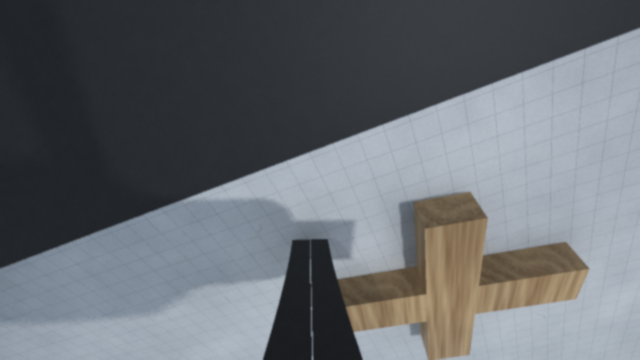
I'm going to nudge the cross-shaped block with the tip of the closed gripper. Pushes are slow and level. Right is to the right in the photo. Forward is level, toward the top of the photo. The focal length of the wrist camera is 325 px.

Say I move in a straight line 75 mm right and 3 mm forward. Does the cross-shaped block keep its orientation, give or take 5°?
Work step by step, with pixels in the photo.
The push goes from (310, 245) to (492, 235).
In the photo, it goes mostly right.
The center of mass is at (445, 290). Projected to the push's height, it's at (443, 285).
The push's line passes above the center of mass.
Pushing right, above the center of mass, turns it clockwise.
Answer: No

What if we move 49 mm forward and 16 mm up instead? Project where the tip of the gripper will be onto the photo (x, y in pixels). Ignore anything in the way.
(308, 167)
